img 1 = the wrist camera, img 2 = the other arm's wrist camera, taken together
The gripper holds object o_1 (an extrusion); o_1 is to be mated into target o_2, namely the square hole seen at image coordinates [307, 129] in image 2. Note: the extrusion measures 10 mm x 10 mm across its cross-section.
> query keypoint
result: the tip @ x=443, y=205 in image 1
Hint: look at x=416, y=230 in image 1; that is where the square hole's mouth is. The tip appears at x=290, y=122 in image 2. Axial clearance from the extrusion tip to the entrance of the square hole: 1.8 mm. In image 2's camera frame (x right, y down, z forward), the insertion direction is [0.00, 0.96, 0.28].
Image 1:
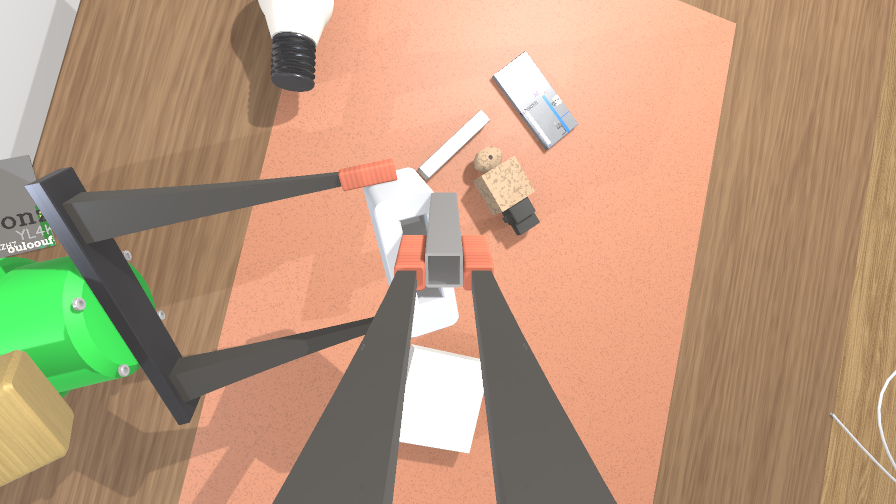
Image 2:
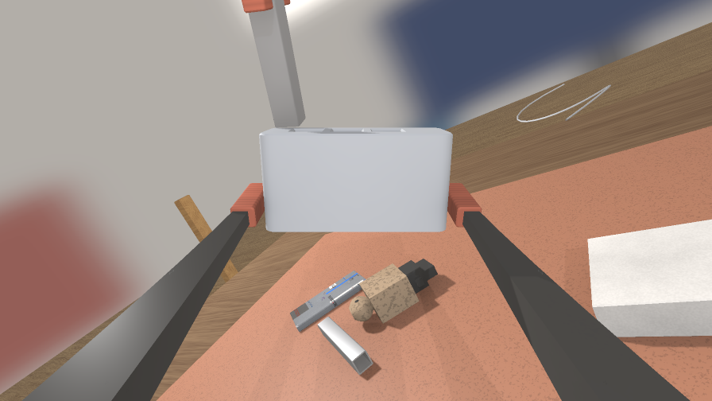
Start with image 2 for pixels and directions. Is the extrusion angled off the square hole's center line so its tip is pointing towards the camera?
no
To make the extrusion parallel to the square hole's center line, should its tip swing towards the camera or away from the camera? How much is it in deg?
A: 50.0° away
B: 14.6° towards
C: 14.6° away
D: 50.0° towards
B
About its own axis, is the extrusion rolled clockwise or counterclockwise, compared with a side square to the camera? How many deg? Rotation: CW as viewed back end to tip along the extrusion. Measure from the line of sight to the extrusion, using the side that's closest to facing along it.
22.0° clockwise
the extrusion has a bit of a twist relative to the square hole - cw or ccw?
cw
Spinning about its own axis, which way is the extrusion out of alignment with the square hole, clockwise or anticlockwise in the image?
It's out clockwise.
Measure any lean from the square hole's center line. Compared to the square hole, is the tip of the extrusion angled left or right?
Right.
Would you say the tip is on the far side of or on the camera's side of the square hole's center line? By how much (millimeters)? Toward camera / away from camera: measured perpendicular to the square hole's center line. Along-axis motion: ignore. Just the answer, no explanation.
14 mm to the far side
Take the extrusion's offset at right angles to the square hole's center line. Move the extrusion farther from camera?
No
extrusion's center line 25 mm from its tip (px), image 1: x=444, y=226
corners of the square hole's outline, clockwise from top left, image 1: x=400, y=221, x=426, y=214, x=431, y=238, x=406, y=245
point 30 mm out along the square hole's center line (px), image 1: x=436, y=263
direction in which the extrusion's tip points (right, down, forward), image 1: [-0.01, -0.38, 0.92]
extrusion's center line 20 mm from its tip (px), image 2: x=279, y=70
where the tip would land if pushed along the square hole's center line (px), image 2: x=291, y=127
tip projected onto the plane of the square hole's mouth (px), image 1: x=442, y=203
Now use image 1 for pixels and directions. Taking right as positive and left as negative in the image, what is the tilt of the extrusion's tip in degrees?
16.4°
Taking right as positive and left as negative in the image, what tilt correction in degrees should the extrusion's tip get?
-16.4°
